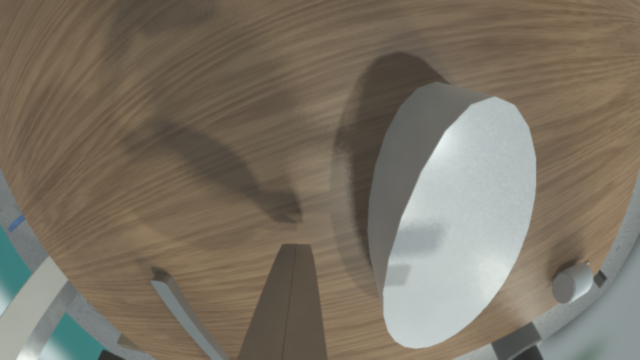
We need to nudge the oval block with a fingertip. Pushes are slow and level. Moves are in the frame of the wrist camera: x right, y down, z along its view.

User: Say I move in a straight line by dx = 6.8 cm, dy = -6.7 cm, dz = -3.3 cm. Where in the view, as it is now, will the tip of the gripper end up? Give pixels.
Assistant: (463, 91)

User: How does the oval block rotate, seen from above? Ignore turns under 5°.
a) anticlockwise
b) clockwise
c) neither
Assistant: b
